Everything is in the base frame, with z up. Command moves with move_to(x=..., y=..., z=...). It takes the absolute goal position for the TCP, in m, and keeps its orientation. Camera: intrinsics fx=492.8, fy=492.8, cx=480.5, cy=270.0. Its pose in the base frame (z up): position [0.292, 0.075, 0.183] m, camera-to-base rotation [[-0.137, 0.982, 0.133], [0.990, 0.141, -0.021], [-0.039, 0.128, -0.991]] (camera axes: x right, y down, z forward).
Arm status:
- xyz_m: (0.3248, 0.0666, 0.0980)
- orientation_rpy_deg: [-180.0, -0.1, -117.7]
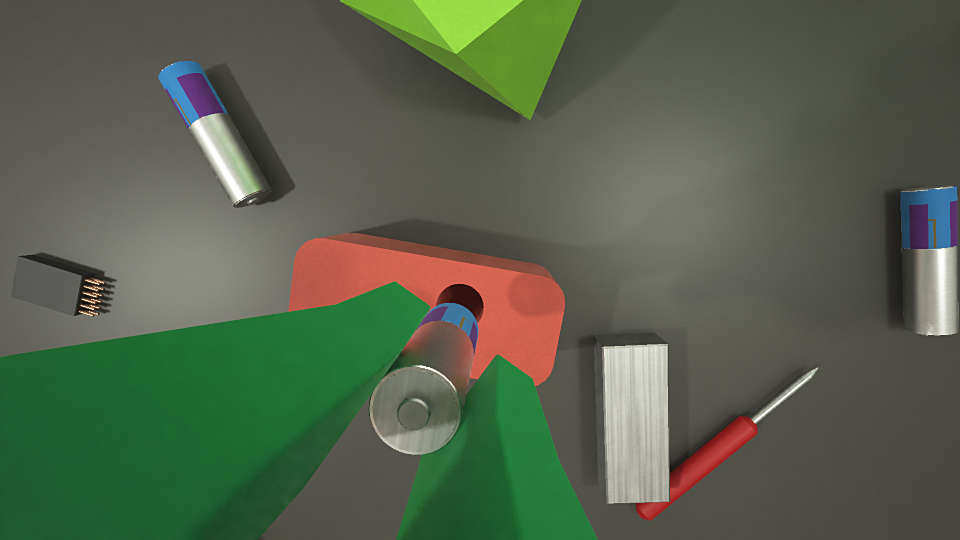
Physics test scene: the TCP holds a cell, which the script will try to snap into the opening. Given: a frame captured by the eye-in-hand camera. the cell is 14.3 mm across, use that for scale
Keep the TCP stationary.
move_to(x=0.3248, y=0.0666, z=0.0980)
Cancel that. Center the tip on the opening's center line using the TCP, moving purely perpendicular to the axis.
move_to(x=0.3248, y=0.0667, z=0.0980)
